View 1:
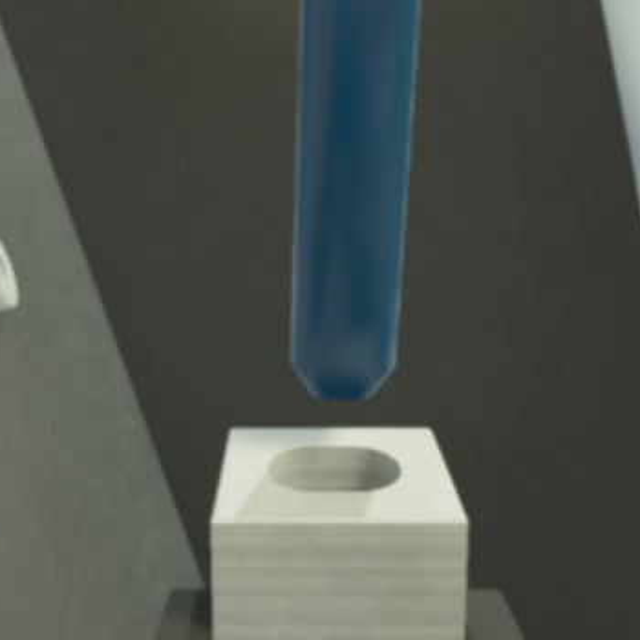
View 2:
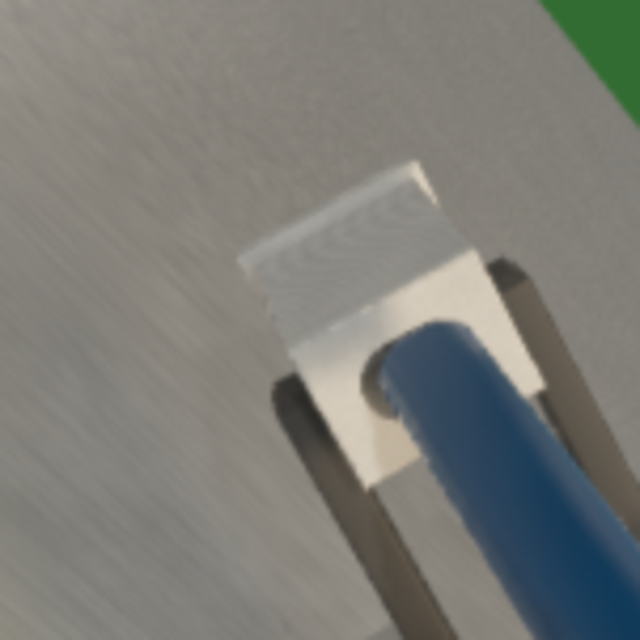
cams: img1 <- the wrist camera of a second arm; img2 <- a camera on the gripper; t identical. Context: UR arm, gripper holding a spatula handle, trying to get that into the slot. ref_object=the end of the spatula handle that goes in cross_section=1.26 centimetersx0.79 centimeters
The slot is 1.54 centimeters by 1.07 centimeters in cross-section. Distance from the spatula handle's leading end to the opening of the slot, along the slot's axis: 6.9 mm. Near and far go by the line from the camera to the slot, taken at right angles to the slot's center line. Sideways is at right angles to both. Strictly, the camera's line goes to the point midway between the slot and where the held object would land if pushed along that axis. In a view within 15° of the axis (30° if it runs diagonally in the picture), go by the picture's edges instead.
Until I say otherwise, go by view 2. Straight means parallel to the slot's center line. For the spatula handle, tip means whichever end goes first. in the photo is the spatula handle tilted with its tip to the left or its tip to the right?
left
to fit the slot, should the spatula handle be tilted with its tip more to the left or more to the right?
right
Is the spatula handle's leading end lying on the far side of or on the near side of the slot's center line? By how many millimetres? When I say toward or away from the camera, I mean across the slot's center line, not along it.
Near side, 5.7 mm
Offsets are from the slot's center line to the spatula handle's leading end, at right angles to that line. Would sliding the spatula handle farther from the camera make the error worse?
No
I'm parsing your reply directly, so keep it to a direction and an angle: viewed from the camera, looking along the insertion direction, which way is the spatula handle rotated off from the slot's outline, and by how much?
counterclockwise 4°
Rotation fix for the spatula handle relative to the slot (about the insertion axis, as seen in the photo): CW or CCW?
CW
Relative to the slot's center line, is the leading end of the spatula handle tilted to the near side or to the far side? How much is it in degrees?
Near side, 7 degrees
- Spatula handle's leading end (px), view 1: (341, 390)
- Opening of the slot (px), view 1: (334, 467)
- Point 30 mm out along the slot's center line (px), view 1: (335, 209)
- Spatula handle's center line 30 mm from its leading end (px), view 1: (353, 147)
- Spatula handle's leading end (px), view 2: (419, 347)
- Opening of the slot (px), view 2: (419, 370)
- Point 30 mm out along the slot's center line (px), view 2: (479, 471)
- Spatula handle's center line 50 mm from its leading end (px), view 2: (579, 581)
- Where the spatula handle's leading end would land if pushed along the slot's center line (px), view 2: (407, 328)
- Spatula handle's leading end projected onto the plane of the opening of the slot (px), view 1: (341, 444)
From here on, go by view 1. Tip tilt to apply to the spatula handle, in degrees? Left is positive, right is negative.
-2°
